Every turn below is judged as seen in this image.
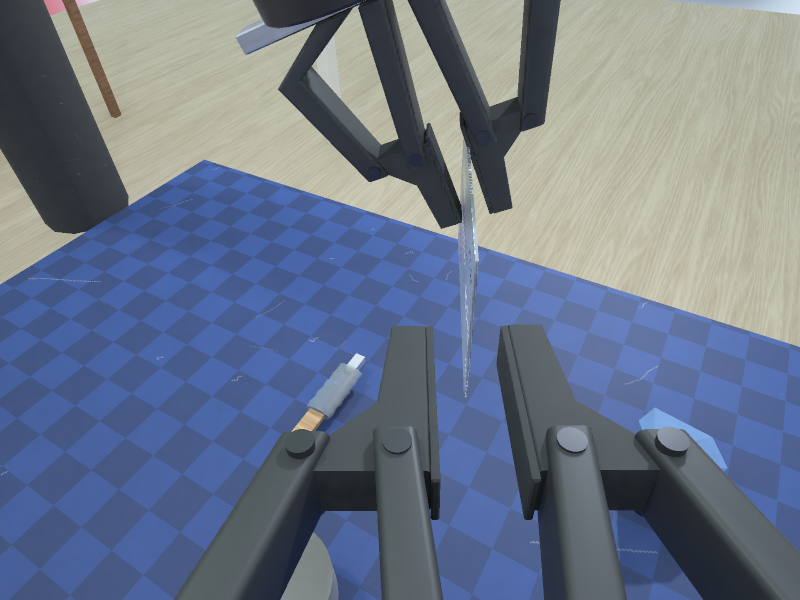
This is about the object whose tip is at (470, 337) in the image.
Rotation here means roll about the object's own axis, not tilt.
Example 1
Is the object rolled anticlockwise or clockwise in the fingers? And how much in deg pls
20° clockwise
